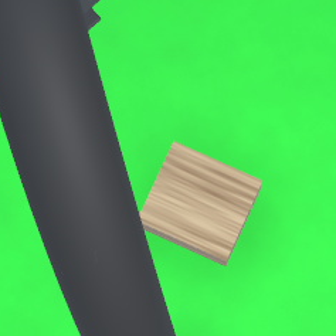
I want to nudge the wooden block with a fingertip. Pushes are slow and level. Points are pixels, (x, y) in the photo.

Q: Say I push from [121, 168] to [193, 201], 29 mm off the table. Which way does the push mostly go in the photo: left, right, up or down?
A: right

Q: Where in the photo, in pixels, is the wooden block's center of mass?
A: [200, 205]

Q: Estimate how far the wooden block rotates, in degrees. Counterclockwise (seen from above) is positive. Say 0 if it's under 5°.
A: 0
